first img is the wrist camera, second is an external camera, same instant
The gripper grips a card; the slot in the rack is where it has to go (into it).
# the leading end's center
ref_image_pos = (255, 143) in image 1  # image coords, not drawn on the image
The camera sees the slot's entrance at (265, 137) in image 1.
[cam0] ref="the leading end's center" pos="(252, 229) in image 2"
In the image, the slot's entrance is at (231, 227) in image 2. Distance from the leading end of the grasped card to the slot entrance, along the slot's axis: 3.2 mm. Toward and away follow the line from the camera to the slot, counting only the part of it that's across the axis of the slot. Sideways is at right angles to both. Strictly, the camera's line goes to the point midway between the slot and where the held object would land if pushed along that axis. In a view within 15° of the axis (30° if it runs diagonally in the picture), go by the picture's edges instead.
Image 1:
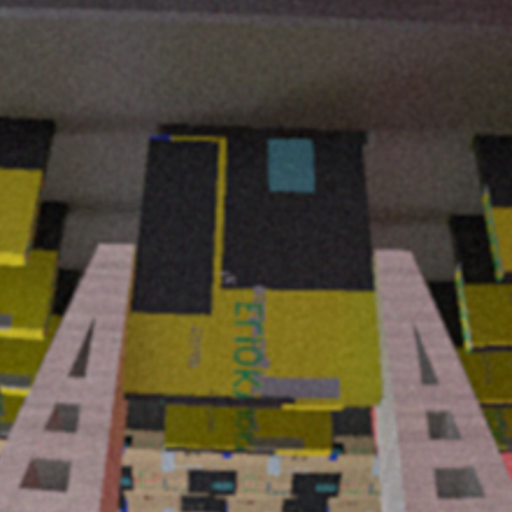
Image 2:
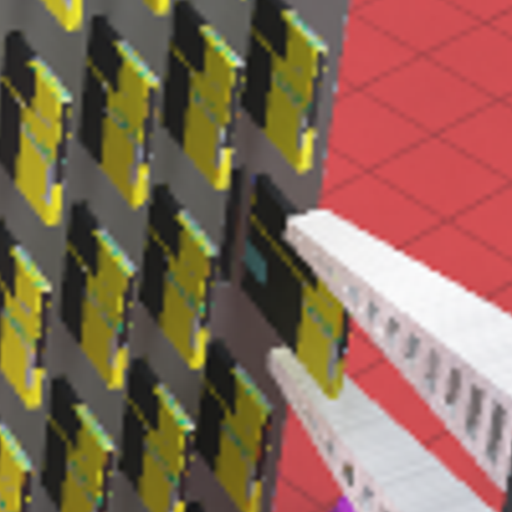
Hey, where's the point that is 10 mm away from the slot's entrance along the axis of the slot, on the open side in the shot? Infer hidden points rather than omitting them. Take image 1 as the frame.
(265, 203)
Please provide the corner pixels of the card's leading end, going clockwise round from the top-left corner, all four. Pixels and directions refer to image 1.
(149, 134), (362, 140), (360, 152), (150, 147)
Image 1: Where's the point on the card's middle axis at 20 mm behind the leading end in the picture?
(254, 293)
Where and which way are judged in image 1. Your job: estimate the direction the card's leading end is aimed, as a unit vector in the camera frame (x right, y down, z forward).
[0.03, -0.71, 0.71]
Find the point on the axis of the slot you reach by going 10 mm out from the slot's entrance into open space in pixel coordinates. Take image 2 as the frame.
(259, 261)
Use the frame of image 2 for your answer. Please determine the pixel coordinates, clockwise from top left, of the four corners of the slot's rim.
(232, 171), (246, 168), (230, 282), (217, 285)
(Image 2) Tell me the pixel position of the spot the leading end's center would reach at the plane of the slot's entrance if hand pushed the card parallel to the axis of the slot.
(243, 219)
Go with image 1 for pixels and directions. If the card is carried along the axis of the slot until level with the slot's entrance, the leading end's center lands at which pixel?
(256, 123)
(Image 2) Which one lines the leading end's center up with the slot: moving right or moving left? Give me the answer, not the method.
left
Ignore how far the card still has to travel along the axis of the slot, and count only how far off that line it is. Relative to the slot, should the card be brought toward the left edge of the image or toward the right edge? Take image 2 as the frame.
It should be brought toward the left edge.
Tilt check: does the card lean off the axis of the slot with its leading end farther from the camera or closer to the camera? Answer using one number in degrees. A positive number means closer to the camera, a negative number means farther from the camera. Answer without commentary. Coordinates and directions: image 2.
0
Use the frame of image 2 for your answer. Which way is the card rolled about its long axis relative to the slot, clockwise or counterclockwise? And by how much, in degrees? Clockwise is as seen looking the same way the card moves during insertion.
1° counterclockwise
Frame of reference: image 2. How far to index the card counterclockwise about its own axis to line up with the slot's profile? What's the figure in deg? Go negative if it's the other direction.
-1
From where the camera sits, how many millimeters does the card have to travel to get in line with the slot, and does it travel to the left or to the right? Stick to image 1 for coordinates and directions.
1 mm, to the right
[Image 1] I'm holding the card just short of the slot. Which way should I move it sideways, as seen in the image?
Right.
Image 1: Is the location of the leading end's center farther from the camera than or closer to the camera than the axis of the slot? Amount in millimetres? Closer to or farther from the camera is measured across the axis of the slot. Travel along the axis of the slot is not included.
2 mm closer
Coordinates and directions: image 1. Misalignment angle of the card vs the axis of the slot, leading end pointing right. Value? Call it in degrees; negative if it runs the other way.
0
